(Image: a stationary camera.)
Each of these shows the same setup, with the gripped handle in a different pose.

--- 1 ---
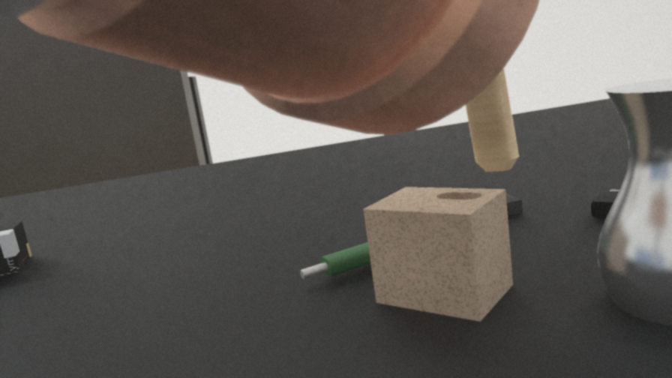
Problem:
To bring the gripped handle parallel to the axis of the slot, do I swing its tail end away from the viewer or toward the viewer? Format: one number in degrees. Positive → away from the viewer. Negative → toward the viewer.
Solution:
1
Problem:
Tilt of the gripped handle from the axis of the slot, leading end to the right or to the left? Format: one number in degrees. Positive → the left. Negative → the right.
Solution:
-5
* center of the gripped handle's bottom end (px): (498, 169)
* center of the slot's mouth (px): (459, 195)
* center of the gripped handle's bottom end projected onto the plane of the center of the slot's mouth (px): (500, 195)

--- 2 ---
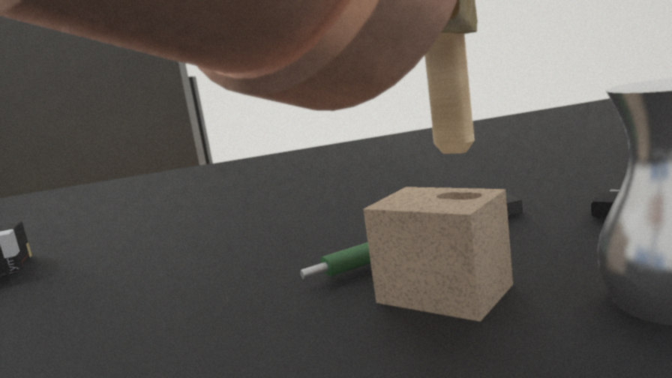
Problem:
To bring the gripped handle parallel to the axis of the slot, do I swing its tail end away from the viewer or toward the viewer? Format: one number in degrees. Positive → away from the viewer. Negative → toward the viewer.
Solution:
0
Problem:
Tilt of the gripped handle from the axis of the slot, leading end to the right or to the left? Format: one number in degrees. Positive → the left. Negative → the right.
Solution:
0
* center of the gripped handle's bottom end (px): (454, 152)
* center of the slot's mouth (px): (459, 195)
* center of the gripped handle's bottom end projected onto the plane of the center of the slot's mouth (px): (459, 195)

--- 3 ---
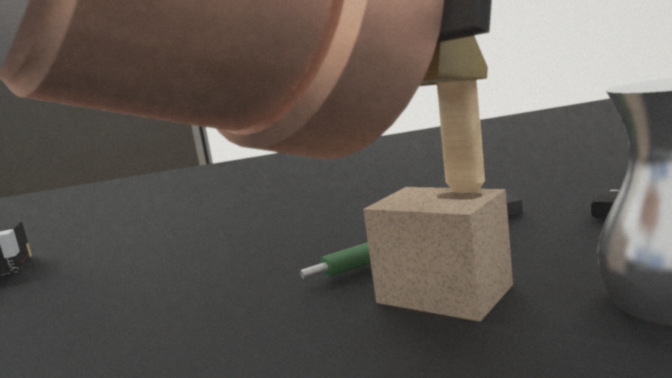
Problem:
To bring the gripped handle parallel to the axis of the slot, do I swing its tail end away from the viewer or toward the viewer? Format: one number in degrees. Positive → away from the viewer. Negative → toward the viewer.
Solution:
-1
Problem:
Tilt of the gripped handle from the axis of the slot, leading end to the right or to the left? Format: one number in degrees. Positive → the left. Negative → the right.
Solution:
0
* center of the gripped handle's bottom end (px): (465, 191)
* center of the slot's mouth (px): (459, 195)
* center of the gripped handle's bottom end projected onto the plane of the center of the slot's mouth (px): (465, 191)

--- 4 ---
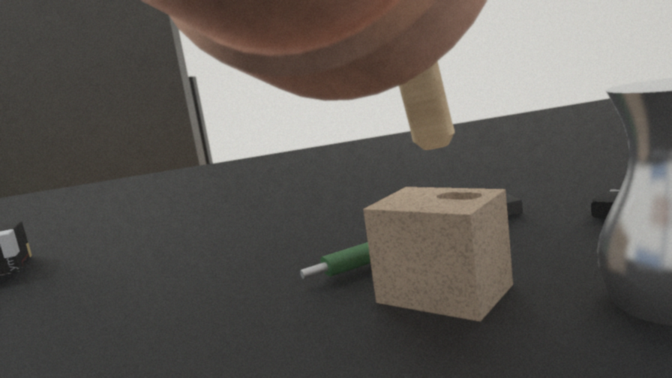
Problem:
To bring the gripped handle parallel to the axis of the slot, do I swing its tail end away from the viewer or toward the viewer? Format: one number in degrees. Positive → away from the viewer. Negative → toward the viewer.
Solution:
6
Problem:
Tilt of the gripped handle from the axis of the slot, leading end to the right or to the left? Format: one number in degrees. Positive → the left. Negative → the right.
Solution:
-7
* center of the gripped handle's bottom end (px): (436, 146)
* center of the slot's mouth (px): (459, 195)
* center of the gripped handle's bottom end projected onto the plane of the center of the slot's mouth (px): (441, 199)
